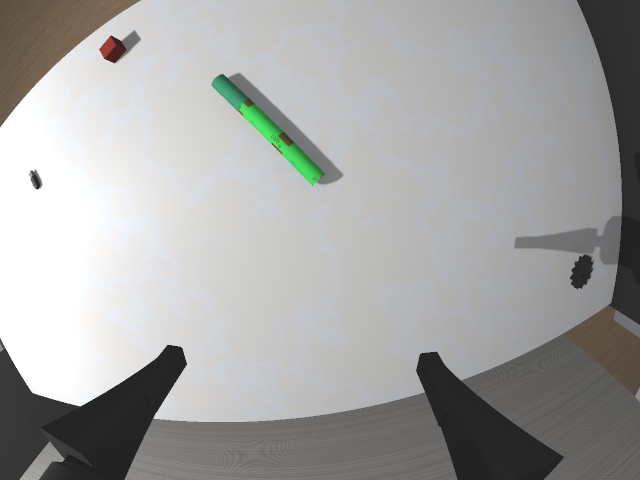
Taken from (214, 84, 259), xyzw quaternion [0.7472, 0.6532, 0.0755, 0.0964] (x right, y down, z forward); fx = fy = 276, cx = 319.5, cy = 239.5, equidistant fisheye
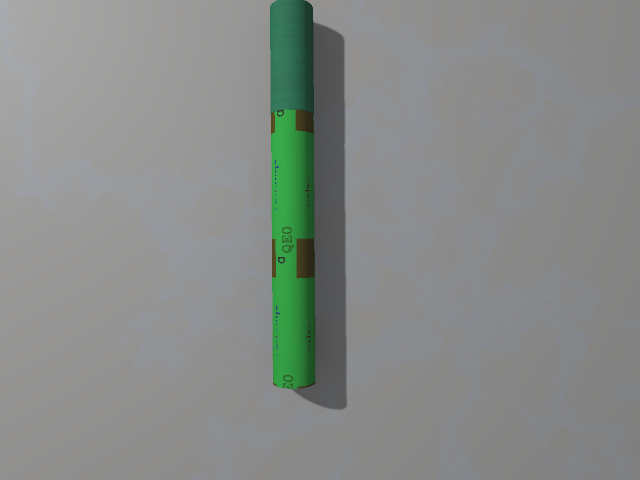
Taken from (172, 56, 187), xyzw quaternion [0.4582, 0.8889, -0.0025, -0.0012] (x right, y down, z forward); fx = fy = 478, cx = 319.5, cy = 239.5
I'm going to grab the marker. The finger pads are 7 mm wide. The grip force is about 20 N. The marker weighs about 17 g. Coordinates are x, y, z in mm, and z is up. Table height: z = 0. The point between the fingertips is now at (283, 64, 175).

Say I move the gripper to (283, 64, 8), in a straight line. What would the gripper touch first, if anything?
Nothing

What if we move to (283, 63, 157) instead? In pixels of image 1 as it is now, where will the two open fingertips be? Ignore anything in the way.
(199, 334) and (405, 338)

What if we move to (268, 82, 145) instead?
(233, 291) and (435, 291)
